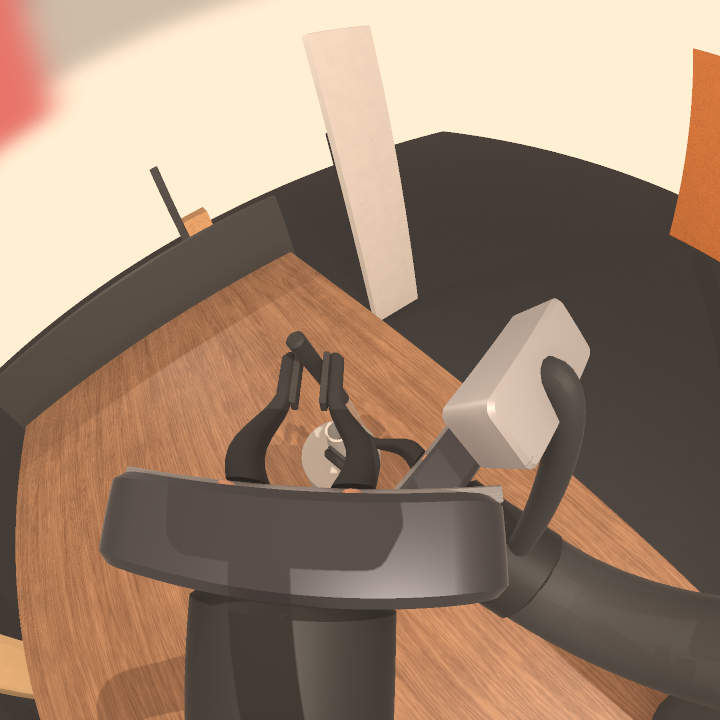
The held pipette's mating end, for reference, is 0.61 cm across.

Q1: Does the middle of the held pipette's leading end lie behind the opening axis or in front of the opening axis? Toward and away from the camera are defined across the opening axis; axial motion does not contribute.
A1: In front
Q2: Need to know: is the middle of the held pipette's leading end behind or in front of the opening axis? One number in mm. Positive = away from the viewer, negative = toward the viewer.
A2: -10.6
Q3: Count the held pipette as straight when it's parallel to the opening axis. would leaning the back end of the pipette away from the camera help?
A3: yes
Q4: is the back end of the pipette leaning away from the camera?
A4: no
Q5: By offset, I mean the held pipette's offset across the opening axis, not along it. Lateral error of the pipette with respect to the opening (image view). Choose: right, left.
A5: Right
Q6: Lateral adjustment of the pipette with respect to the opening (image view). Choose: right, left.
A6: Left
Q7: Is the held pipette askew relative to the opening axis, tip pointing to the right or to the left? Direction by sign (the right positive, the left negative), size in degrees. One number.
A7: 15
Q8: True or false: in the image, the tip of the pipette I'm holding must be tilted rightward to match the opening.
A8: False
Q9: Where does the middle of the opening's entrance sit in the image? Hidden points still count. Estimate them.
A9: [336, 430]
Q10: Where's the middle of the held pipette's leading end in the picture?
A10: [364, 426]
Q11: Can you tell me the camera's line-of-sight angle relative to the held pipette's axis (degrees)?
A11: 24
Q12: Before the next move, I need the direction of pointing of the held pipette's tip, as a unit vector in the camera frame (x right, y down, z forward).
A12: [0.27, 0.48, 0.83]
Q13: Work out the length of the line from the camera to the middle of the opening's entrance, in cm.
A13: 23.1 cm
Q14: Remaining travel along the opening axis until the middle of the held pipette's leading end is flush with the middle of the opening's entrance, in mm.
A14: 27.5 mm
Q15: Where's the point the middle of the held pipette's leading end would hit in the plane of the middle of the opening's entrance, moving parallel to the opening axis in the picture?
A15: [364, 444]
